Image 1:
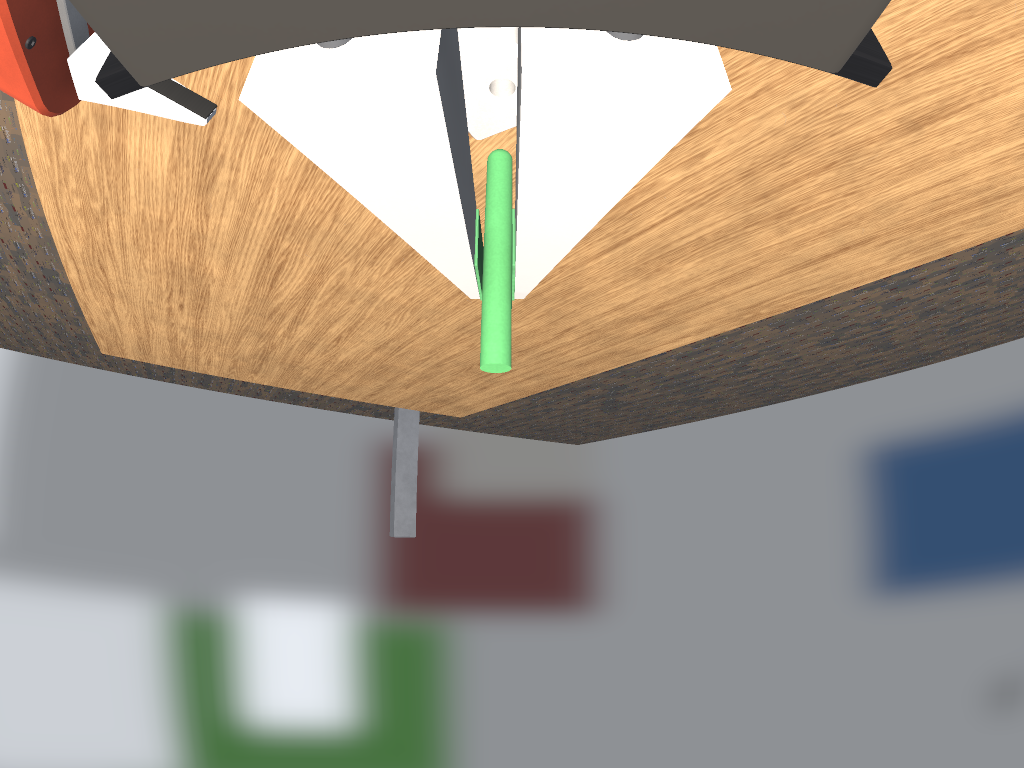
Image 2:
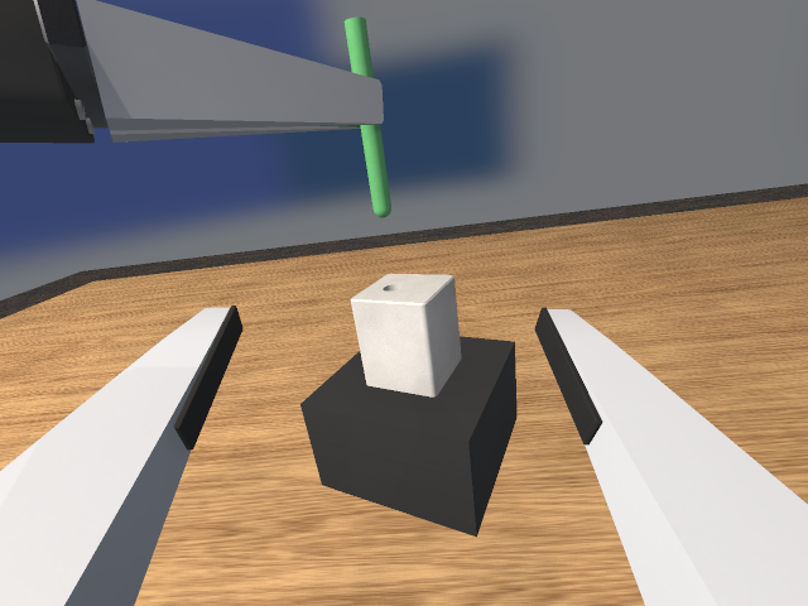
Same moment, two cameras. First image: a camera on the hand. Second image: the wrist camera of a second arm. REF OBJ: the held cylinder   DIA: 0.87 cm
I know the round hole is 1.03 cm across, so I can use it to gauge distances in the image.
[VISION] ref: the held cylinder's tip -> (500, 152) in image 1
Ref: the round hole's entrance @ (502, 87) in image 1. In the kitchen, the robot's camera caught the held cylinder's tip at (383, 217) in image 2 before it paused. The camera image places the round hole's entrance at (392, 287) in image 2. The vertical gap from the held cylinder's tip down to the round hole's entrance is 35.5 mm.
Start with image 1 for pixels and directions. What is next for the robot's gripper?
It's lined up and straight, so push it straight in.
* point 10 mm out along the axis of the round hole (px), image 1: (502, 104)
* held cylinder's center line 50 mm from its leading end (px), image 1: (497, 276)
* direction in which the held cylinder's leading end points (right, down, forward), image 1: [0.01, -0.96, 0.29]
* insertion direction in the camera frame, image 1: [0.00, -0.96, 0.29]
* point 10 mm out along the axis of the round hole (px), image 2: (390, 268)
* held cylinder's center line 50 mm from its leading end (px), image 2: (366, 100)
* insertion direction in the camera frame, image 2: [0.13, 0.92, 0.36]
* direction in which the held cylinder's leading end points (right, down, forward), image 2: [0.13, 0.92, 0.37]
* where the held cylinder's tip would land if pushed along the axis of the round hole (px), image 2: (394, 287)
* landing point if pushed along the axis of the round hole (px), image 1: (501, 88)
